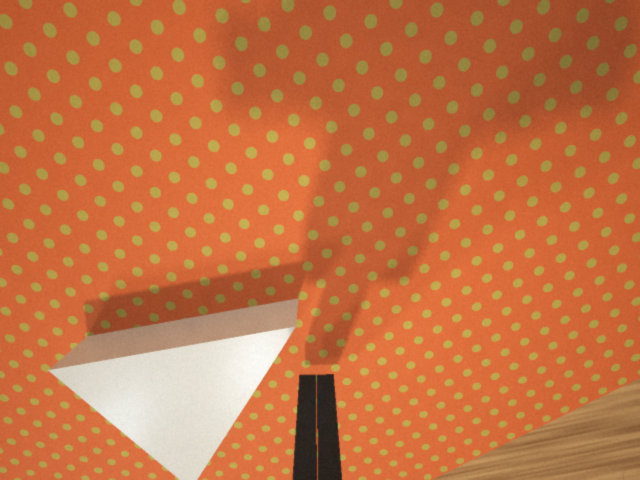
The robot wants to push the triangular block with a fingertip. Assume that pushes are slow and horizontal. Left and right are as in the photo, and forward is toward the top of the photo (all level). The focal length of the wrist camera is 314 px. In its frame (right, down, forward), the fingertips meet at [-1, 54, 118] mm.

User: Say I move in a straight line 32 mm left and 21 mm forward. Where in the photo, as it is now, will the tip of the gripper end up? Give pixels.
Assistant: [226, 337]

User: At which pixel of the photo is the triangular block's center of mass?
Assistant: [188, 381]

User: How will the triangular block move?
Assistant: It slides, and turns counterclockwise by about 30° (seen from above).

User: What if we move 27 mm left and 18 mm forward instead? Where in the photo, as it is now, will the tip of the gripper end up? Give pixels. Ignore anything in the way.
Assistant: [239, 343]
